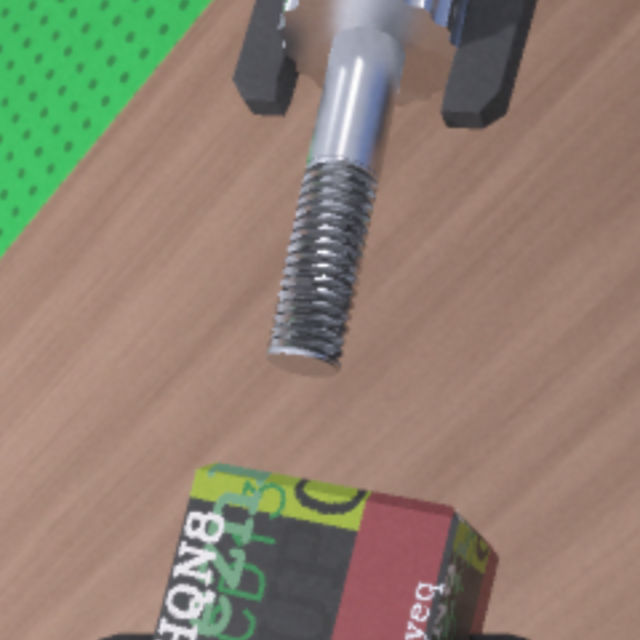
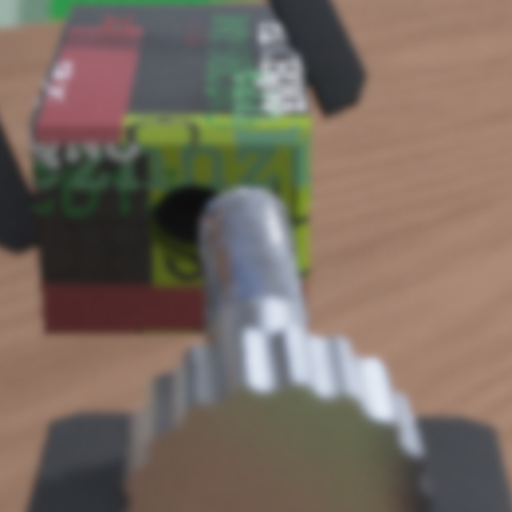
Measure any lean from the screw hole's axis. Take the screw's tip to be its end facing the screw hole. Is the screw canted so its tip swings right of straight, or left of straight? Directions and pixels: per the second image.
Left
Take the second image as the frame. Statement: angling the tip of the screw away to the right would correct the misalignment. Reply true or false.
true
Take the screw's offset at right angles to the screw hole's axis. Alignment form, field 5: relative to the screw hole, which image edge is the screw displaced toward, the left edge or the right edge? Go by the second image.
Right edge
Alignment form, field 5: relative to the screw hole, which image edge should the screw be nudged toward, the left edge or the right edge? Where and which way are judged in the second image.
Left edge
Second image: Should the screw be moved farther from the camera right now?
Yes
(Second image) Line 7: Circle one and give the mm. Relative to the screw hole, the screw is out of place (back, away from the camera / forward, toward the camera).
Forward, toward the camera, 5.5 mm
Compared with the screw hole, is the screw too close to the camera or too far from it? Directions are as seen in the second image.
Too close
